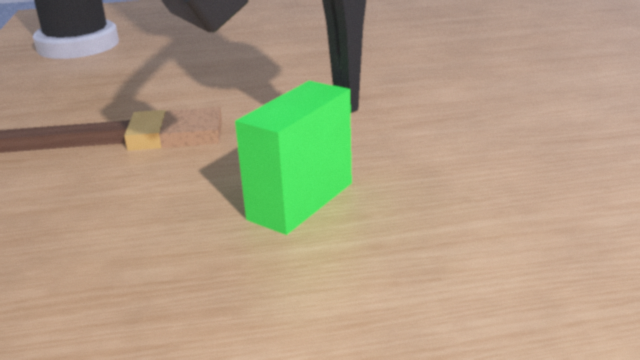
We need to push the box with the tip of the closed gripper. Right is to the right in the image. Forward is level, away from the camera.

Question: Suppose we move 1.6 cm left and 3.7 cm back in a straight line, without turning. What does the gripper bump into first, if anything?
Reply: The box
